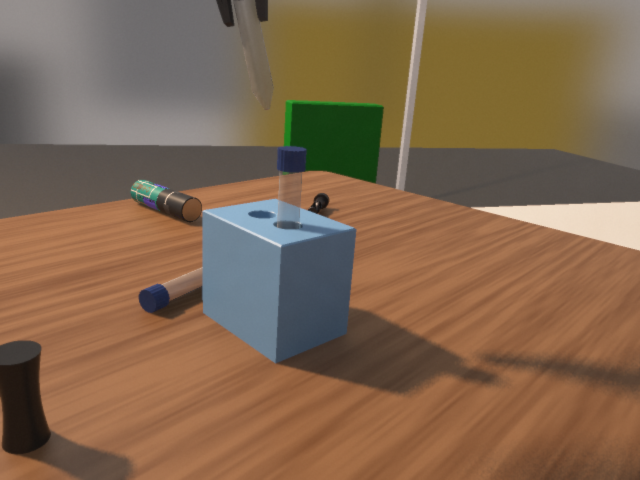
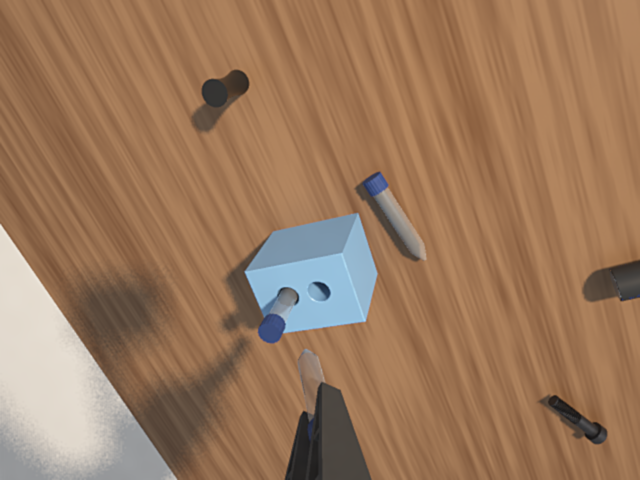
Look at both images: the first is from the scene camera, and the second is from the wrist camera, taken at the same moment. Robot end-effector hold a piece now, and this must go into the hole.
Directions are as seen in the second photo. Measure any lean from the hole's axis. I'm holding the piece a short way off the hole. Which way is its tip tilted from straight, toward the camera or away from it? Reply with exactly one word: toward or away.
away

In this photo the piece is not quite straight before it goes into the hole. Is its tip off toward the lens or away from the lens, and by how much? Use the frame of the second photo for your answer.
Away from the lens, 14°

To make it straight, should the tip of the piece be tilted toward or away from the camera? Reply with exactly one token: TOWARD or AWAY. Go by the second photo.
TOWARD

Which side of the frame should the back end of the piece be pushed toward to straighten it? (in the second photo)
Left

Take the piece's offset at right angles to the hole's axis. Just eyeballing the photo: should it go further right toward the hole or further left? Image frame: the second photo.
It should go further left.

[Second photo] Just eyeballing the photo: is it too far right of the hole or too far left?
It's too far right.

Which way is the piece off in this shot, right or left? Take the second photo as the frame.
It's off to the right.
